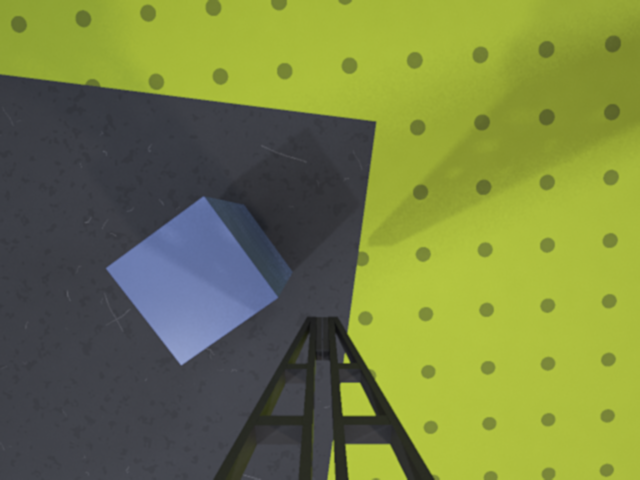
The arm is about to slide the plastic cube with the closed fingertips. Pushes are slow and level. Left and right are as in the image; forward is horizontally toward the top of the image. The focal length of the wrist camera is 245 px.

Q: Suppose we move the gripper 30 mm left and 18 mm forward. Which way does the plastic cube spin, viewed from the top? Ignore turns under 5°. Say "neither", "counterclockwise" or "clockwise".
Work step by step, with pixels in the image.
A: The push goes from (322, 321) to (253, 281).
In the image, it goes mostly left.
The center of mass is at (218, 270). Projected to the push's height, it's at (202, 278).
The push's line passes above the center of mass.
Pushing left, above the center of mass, turns it counterclockwise.
Answer: counterclockwise

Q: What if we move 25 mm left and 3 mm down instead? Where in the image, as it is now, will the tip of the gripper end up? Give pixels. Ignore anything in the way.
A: (266, 318)
